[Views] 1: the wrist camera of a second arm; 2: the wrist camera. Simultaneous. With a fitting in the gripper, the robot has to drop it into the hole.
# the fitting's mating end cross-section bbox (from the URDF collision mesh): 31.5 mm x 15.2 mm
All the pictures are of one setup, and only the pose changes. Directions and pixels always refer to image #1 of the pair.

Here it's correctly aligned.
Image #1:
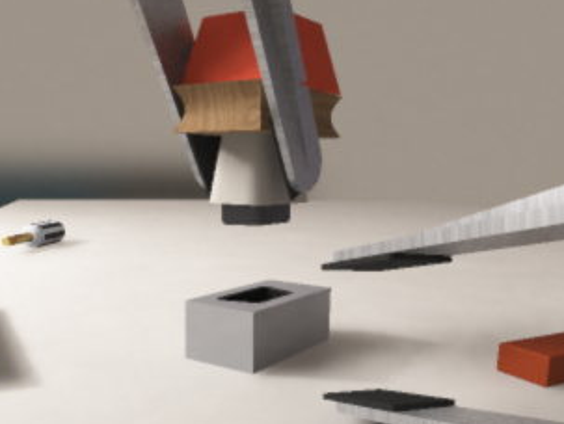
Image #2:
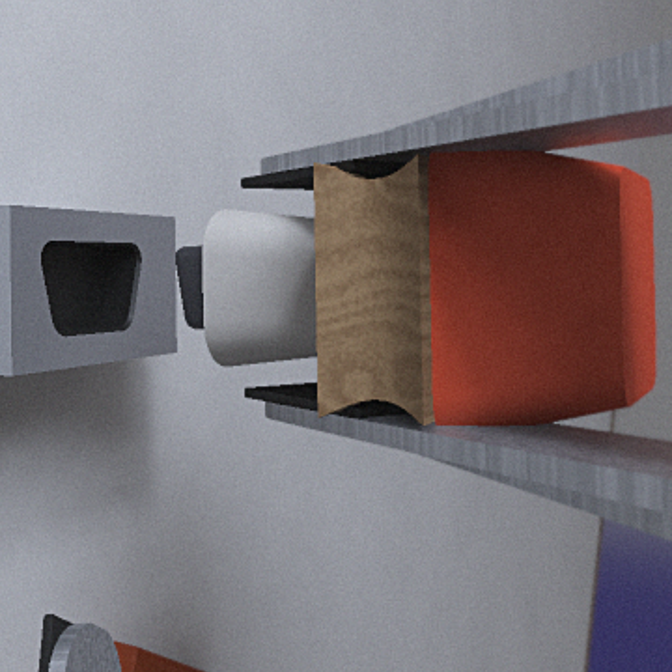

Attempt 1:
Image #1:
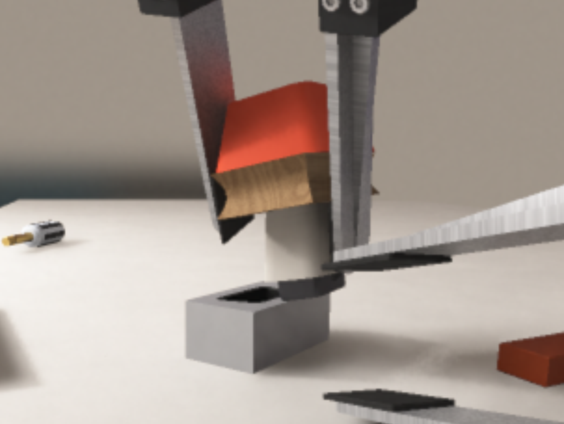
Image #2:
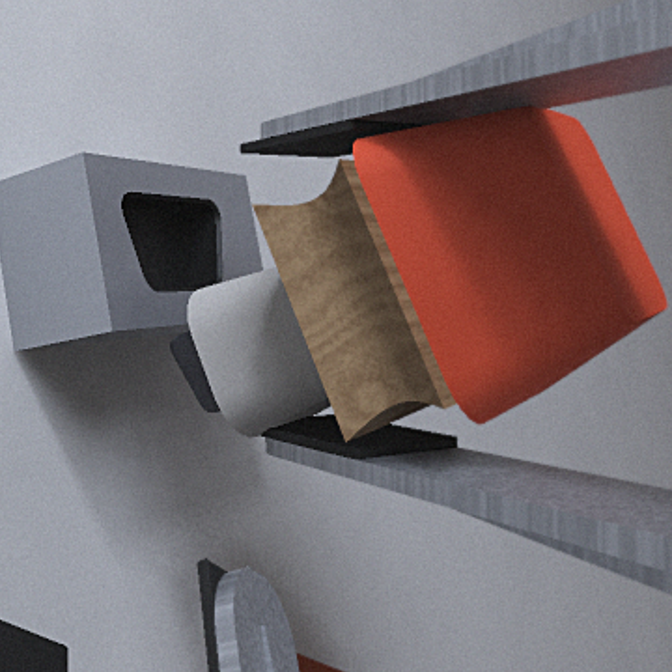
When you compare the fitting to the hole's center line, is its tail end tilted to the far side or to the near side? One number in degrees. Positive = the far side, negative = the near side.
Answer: 5
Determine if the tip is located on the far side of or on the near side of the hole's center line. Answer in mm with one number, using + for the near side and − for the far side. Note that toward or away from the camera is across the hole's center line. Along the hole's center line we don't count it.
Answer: 11.6
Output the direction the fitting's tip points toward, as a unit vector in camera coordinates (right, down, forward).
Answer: [0.16, 0.98, 0.14]
